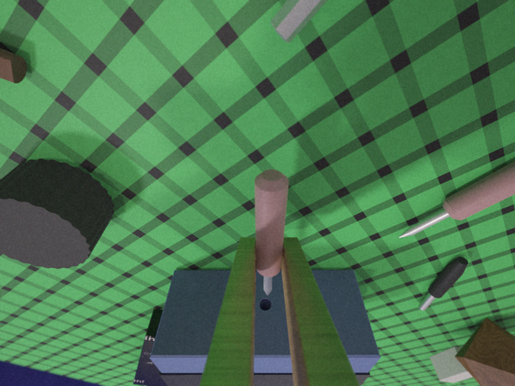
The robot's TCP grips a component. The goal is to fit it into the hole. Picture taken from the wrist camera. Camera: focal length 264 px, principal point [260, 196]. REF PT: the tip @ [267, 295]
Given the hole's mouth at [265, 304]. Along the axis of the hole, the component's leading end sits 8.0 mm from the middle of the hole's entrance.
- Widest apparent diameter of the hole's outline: 12 px
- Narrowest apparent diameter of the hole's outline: 11 px
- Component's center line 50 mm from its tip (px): [270, 214]
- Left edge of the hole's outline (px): [259, 303]
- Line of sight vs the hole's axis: 27 degrees
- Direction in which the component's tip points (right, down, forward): [0.00, 0.75, 0.66]
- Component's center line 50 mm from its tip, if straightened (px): [269, 214]
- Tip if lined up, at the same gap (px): [265, 295]
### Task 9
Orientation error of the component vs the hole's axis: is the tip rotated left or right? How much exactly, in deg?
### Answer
0 degrees
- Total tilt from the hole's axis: 0 degrees
